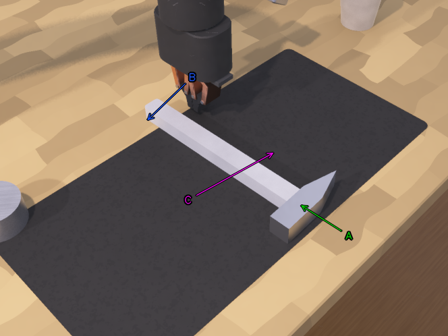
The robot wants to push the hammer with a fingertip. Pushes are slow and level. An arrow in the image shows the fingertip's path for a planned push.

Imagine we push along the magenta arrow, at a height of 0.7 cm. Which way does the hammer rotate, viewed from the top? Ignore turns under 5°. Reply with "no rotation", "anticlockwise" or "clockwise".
clockwise

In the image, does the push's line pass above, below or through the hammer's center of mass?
Above it

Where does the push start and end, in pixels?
From (196, 195) to (272, 153)
